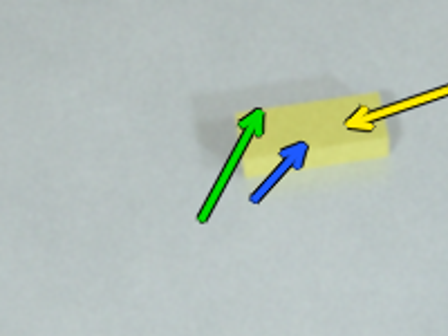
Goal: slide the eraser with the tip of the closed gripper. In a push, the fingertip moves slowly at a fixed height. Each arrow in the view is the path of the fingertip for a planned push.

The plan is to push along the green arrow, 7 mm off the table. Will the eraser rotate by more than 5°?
Yes
